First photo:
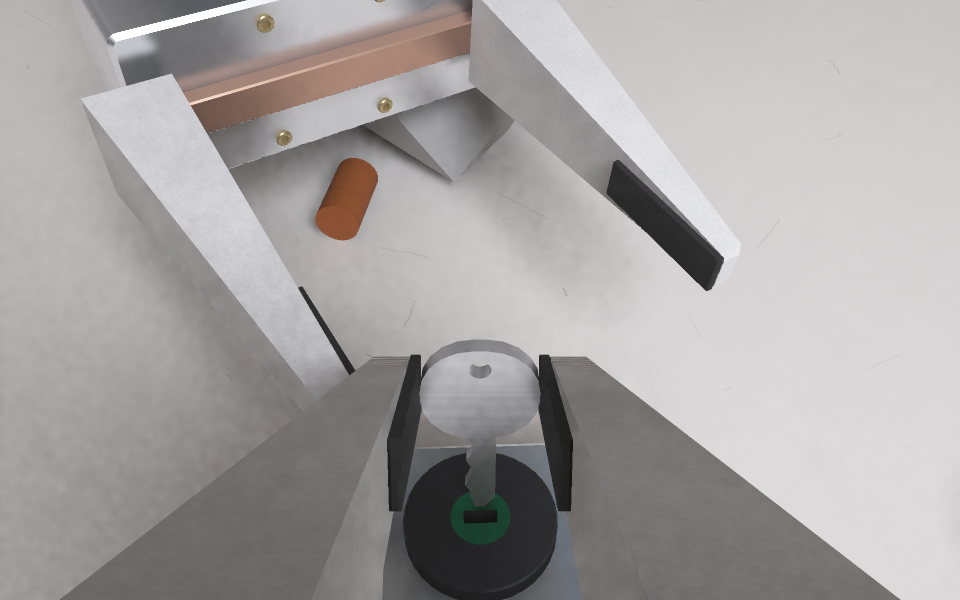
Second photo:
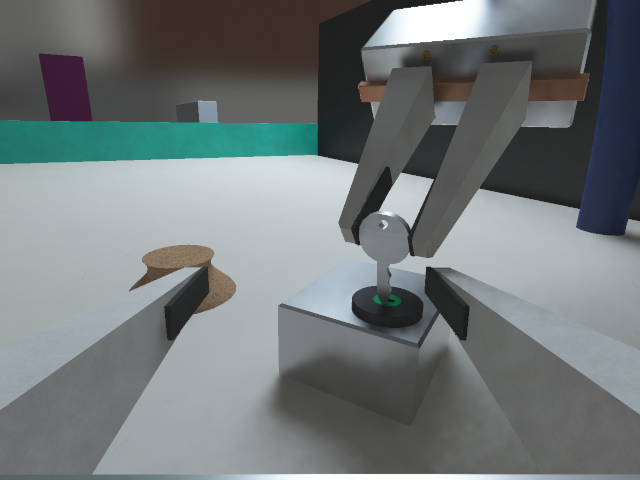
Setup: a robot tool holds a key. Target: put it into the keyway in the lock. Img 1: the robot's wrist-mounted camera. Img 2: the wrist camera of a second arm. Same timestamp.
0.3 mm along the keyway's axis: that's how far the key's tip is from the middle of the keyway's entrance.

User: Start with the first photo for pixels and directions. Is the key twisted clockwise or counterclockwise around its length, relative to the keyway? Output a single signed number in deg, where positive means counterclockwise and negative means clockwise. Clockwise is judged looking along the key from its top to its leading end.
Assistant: -2
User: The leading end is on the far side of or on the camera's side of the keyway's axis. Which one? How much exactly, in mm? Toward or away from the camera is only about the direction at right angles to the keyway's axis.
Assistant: 3 mm to the far side
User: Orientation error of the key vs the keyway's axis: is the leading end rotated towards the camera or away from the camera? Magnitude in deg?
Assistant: 10° towards
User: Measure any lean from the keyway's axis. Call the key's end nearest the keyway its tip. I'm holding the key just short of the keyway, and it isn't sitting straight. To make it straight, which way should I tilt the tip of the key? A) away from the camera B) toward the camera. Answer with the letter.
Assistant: A
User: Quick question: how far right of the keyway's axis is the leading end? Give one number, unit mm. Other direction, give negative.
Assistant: 0
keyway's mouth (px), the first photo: (480, 516)
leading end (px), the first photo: (479, 501)
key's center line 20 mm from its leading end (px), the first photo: (479, 434)
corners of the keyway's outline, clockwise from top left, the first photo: (463, 510), (496, 509), (497, 522), (463, 523)
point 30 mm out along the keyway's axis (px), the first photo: (480, 433)
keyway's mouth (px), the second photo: (387, 299)
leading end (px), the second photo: (384, 301)
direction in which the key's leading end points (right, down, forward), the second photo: [0.08, 0.90, 0.44]
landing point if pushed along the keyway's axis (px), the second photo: (384, 302)
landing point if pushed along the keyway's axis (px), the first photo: (479, 502)
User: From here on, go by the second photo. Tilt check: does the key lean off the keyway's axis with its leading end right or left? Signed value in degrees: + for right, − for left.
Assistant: +3
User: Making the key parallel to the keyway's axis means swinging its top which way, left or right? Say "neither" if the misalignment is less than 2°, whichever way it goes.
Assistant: right
